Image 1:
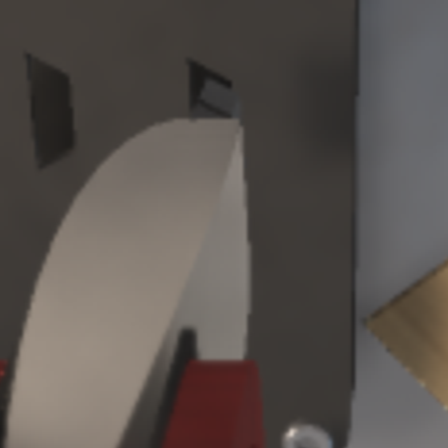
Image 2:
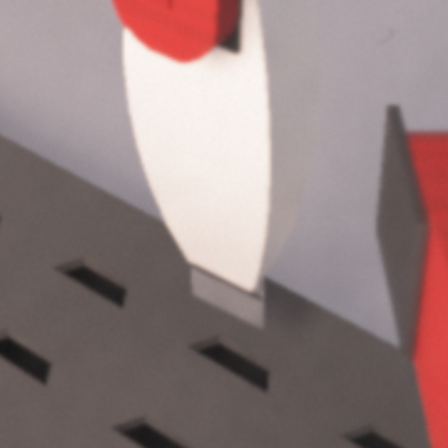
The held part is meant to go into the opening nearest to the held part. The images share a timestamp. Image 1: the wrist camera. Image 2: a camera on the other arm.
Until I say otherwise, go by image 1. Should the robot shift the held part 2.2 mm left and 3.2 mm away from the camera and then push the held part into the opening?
Not yet. Tilt the held part's tail end 2° right, pivoting on its tip. Roll it 2° clockwise, as seen from its tail end. Then make that move, and guide it straight in.
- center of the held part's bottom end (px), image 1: (228, 128)
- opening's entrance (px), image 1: (211, 118)
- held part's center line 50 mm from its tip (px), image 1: (140, 349)
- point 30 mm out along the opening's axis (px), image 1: (175, 232)
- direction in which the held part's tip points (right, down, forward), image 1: [0.05, -0.49, 0.87]
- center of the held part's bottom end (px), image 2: (233, 304)
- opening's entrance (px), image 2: (235, 359)
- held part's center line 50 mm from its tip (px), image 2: (221, 60)
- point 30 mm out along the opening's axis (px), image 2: (234, 226)
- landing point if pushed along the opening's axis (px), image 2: (234, 339)
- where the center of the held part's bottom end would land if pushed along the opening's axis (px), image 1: (236, 100)
